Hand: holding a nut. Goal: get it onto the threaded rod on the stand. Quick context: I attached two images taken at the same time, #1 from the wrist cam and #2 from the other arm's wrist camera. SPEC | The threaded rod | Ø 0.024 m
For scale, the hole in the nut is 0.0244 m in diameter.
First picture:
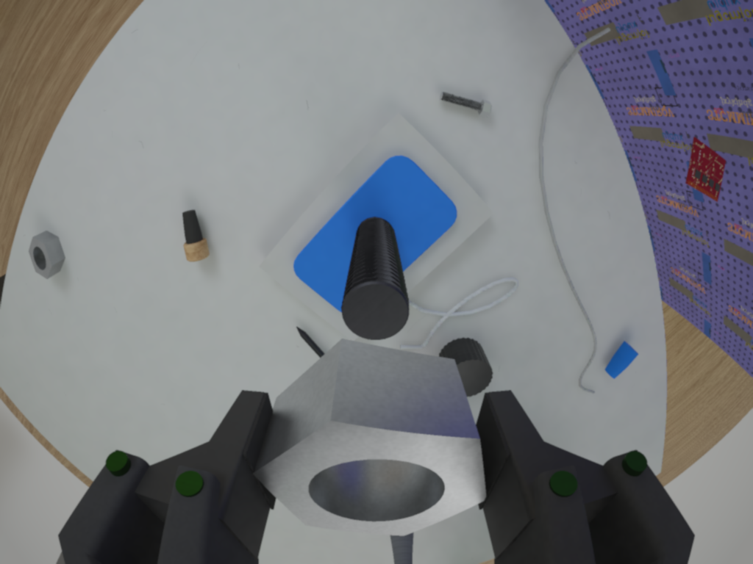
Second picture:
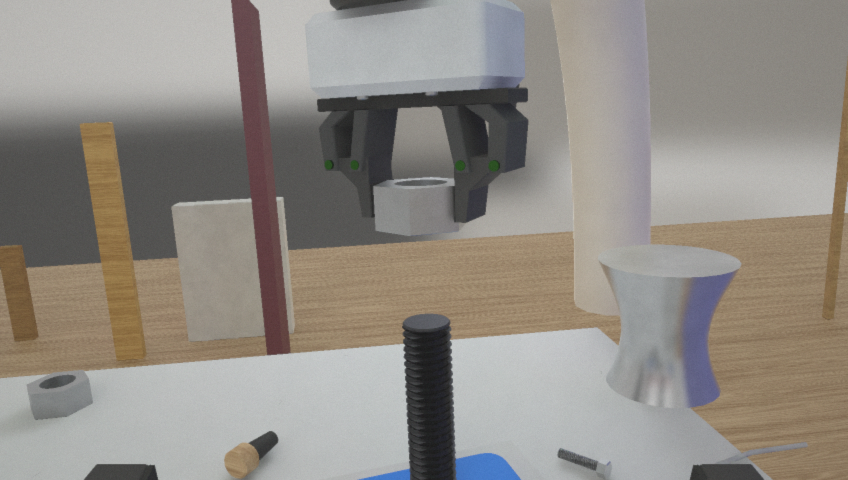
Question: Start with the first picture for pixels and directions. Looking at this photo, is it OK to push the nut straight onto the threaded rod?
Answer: Yes. It's lined up and straight, so guide it straight on.
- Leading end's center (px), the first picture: (375, 416)
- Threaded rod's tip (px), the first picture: (375, 313)
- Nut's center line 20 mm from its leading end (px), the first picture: (376, 493)
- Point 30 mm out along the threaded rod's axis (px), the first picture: (375, 370)
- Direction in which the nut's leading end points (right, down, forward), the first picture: [-0.01, -0.41, 0.91]
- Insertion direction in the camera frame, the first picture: [0.00, -0.41, 0.91]
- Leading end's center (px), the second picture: (422, 226)
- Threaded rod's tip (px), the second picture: (426, 321)
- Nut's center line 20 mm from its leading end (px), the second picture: (420, 183)
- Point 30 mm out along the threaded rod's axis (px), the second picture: (423, 260)
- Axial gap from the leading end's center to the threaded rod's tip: 46.2 mm
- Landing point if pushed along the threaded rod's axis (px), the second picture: (426, 321)
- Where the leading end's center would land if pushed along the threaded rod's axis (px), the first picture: (375, 313)
